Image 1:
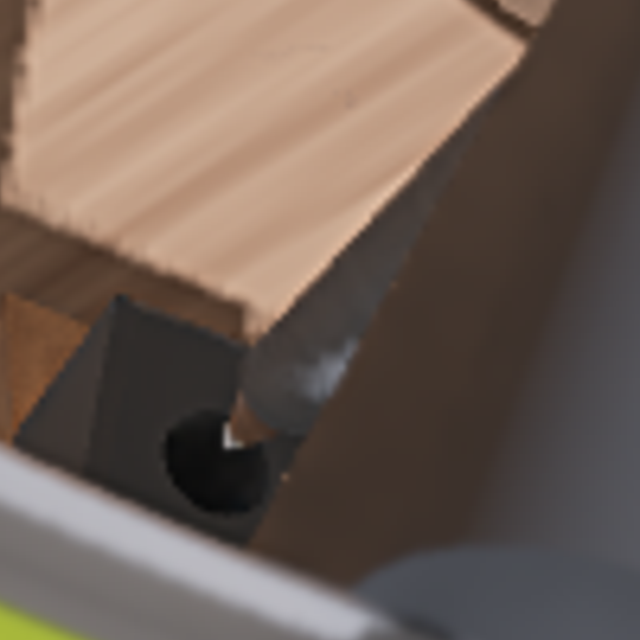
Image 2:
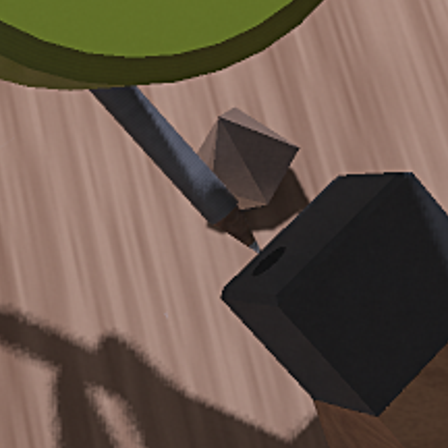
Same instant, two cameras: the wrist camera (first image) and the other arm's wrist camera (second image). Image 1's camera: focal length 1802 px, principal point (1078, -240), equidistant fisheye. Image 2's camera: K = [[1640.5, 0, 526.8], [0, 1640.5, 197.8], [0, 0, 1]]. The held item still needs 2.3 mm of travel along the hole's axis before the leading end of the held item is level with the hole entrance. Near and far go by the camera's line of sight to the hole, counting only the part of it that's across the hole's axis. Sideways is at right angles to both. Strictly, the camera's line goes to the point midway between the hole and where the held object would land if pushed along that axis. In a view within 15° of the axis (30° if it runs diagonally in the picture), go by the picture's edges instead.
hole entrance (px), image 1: (217, 463)
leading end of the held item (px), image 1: (228, 445)
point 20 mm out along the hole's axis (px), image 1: (323, 355)
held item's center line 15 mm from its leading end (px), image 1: (308, 364)
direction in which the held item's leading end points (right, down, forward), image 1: [-0.68, 0.62, 0.39]
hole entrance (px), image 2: (268, 261)
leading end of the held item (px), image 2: (260, 253)
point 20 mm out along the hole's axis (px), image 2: (202, 187)
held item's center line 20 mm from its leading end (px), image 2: (194, 178)
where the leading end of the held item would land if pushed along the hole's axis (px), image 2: (267, 261)
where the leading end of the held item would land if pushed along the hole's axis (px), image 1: (217, 456)

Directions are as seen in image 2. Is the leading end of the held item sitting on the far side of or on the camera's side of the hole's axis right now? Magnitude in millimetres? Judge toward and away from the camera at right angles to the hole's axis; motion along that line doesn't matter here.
1 mm to the far side

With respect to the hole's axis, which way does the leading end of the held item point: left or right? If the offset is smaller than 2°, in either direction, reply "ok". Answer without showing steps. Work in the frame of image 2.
ok

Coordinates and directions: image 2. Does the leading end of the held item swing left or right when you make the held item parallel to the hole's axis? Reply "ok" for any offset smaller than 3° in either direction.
ok
